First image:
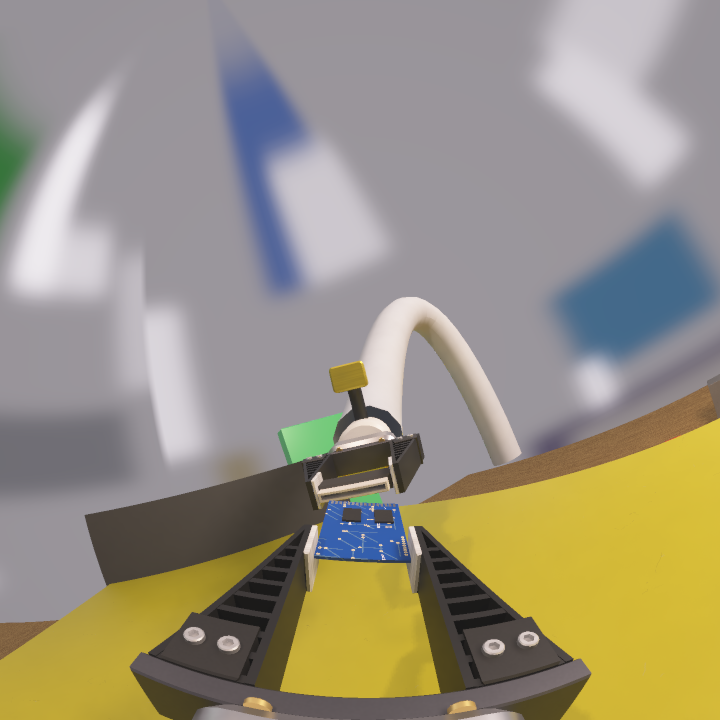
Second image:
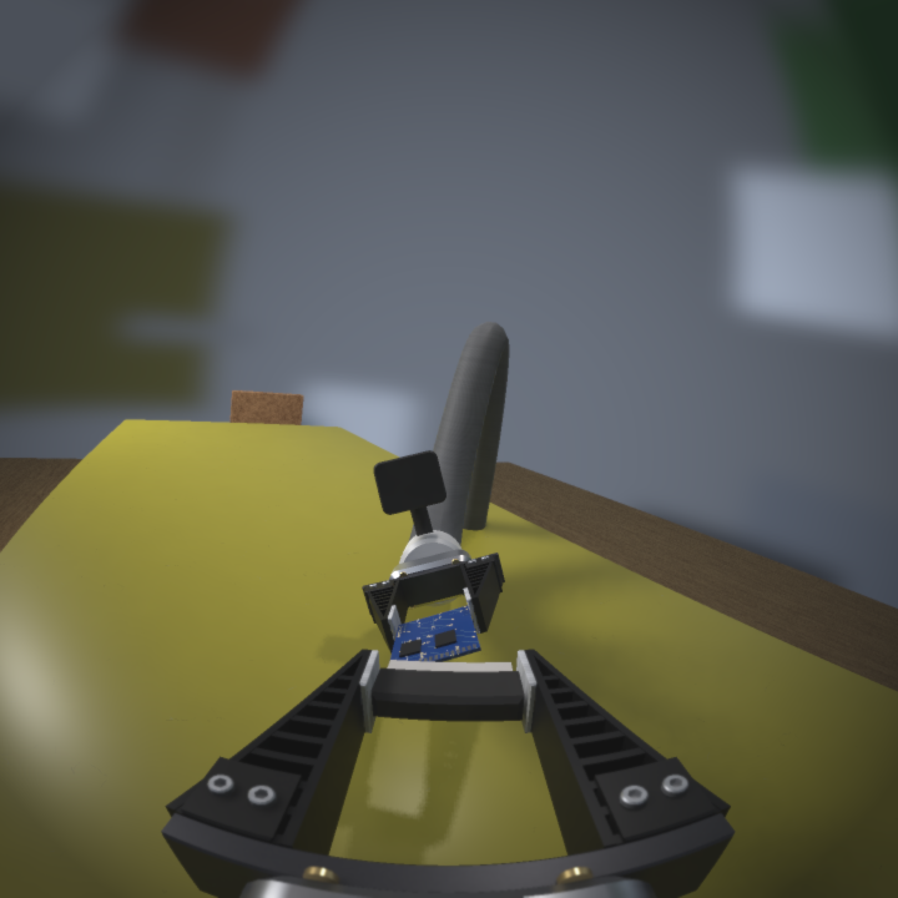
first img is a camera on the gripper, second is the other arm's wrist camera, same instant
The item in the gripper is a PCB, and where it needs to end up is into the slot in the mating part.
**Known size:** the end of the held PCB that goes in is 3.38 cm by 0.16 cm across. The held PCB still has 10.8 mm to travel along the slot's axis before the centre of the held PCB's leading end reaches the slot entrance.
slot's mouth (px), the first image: [352, 492]
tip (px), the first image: [363, 503]
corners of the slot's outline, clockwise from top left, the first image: [320, 495], [384, 483], [385, 488], [321, 500]
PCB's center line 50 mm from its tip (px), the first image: [362, 558]
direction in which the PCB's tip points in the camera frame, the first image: [0.02, 0.01, 1.00]
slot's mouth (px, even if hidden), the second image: [450, 669]
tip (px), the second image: [434, 662]
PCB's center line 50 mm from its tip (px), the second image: [433, 617]
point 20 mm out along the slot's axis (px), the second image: [452, 642]
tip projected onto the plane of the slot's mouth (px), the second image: [431, 677]
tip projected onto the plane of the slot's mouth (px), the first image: [365, 496]
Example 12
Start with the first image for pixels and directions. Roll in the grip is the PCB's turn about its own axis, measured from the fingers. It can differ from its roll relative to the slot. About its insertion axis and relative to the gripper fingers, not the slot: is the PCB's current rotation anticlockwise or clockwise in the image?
clockwise
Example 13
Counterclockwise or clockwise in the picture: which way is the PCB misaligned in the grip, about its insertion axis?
clockwise
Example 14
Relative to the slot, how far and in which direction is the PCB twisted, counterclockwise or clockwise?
It's twisted 17.0° clockwise.
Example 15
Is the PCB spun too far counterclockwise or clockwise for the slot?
Clockwise
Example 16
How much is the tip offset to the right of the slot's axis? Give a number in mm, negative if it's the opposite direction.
7.1
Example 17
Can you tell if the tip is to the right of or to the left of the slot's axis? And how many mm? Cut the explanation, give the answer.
right, 7.1 mm
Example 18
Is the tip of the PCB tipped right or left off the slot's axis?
left
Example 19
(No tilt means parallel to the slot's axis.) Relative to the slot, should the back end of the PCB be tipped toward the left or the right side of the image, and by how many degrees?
Toward the left side, 6.4 degrees
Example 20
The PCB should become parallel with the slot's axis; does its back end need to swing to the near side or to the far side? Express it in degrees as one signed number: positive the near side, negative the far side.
1.0
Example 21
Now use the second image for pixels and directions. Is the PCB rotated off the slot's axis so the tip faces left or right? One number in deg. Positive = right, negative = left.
4.4
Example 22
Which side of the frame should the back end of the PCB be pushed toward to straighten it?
Right
